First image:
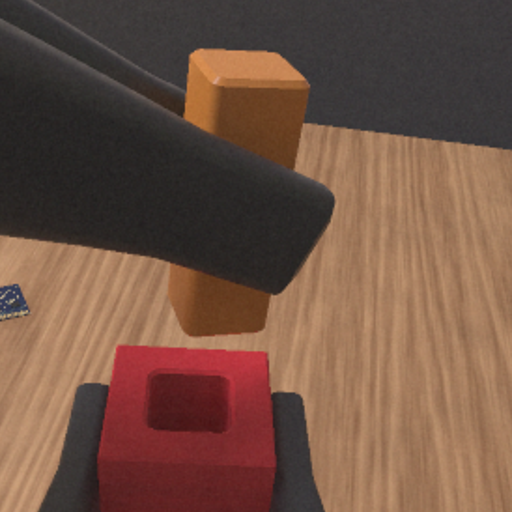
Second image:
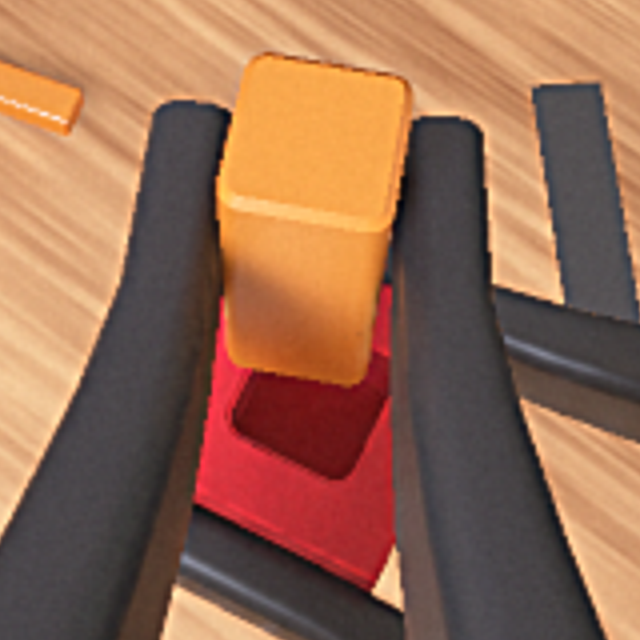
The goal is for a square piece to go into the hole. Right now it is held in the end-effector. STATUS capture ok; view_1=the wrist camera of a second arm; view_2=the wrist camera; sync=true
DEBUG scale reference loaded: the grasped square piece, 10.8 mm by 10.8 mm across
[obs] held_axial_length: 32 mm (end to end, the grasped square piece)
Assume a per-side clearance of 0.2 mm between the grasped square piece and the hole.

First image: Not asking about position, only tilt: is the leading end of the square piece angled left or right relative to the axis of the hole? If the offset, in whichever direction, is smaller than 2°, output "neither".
Left
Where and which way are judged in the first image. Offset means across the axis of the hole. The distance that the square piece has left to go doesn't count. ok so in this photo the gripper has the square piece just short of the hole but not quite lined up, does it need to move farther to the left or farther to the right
farther to the left
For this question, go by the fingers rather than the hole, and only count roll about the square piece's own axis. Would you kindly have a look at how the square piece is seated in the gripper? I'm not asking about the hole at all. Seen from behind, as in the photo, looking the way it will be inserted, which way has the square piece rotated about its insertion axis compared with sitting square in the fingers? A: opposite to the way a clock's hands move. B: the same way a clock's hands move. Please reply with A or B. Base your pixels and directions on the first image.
B
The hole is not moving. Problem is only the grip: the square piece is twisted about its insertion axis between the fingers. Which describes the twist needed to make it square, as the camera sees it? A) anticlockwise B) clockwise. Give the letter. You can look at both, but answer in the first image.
A
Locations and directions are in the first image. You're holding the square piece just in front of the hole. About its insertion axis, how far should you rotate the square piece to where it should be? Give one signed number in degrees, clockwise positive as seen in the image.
+16°
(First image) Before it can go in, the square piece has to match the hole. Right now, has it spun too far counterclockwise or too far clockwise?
counterclockwise
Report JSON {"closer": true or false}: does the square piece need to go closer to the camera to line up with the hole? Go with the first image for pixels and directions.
{"closer": true}
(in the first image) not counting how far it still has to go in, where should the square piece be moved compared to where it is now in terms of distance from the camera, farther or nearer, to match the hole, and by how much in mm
nearer, 3 mm
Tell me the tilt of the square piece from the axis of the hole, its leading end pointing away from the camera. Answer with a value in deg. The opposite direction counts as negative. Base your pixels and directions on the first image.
-4
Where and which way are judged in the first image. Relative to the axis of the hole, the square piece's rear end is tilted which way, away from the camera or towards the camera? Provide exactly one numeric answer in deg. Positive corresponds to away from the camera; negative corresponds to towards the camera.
4
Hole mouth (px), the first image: (190, 399)
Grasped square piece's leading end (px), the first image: (214, 313)
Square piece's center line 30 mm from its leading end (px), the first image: (247, 81)
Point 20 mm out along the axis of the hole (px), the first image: (196, 278)
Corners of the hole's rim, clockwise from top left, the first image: (151, 369), (231, 373), (231, 431), (145, 427)
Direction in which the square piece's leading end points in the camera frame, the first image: [-0.12, 0.81, 0.58]
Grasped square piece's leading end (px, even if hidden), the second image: (306, 310)
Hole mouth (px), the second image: (315, 393)
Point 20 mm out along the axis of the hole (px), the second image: (330, 334)
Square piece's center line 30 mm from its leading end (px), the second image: (317, 148)
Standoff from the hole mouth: 13 mm
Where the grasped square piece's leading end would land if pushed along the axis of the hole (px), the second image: (298, 349)
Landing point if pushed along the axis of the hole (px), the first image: (209, 385)
